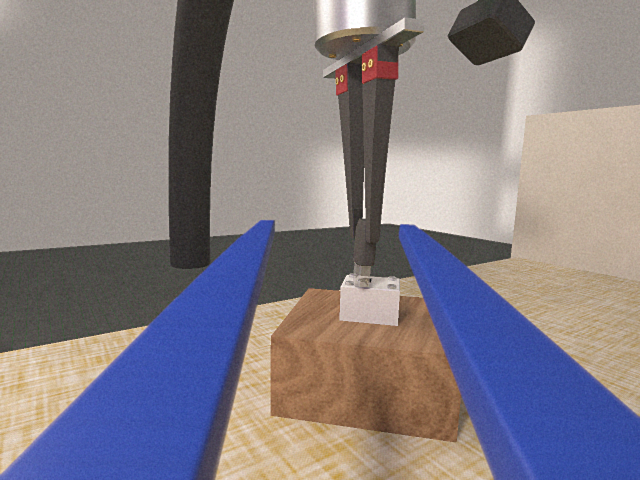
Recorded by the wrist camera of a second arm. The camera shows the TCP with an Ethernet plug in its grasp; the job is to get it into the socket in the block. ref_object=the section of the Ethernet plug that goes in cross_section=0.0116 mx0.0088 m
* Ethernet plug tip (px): (361, 284)
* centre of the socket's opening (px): (366, 280)
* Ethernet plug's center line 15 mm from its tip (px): (363, 263)
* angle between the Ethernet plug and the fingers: 5.3°
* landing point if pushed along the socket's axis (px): (361, 287)
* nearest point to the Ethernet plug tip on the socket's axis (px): (366, 277)

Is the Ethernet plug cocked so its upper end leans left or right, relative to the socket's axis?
right

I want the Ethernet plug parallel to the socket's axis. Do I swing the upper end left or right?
left

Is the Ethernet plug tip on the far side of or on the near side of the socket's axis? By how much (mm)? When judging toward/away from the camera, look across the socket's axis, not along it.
Hard to tell from this view: somewhere between 28 mm to the near side and 16 mm to the near side. I'd look again from closer, or from another side.

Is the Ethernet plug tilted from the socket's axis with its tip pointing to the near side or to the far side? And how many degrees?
0.1° to the far side

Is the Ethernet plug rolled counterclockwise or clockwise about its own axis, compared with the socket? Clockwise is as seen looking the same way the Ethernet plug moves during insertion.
counterclockwise
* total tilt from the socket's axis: 2.8°
